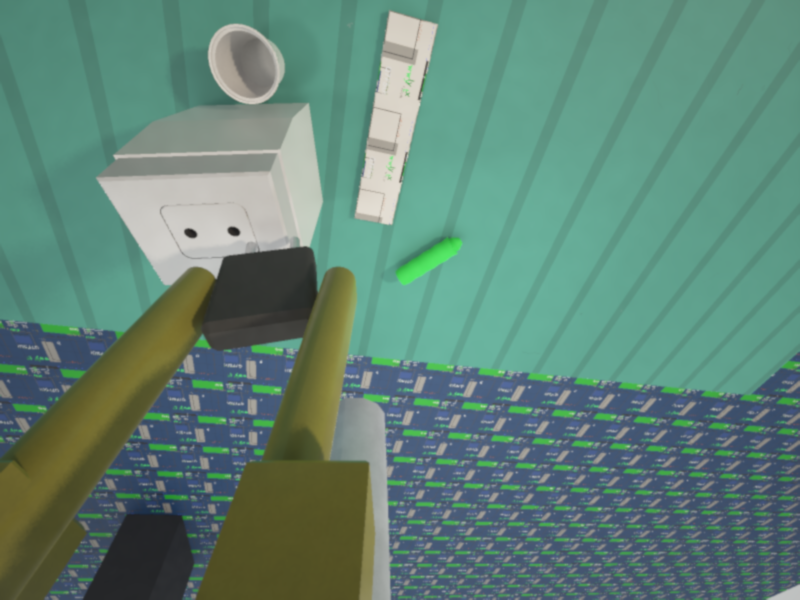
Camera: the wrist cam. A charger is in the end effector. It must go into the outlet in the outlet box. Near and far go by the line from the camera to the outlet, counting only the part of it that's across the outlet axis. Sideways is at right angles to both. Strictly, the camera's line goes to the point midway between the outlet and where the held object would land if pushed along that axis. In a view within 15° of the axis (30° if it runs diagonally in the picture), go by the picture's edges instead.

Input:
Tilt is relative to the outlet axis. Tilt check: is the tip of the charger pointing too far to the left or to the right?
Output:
left

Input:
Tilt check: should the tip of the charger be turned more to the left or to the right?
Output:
right

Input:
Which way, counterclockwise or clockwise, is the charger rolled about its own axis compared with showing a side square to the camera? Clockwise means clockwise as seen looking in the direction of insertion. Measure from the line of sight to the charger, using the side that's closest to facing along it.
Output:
counterclockwise

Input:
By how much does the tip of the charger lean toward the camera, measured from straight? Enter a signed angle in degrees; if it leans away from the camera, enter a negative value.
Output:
-9°

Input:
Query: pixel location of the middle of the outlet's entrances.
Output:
(212, 232)

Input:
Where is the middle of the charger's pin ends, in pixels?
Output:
(273, 242)

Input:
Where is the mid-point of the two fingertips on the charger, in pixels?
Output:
(273, 288)

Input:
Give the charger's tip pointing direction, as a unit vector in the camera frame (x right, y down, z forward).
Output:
[-0.21, -0.62, 0.76]

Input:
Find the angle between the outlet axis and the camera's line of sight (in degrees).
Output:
40

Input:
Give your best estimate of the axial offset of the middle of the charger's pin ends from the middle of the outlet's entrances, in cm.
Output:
0.41

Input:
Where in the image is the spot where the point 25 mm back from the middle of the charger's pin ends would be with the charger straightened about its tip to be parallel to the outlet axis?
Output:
(262, 279)
